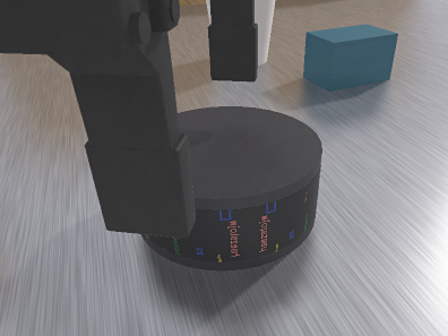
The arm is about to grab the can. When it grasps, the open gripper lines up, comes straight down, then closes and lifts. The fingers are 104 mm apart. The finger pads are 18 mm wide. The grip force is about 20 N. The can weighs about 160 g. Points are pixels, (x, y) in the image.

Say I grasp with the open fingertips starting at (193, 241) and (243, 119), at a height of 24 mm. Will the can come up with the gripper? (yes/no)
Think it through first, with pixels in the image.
Way in: clear.
The fingers overlap it by 11 mm from their tips.
Width at the pads: 84 mm
Once gripped, the pads press on it head-on.
Weight: about 160 g
Center of mass: (225, 177), 0 mm horizontally from the middle of where it's gripped
The pads can hold that.
Answer: yes
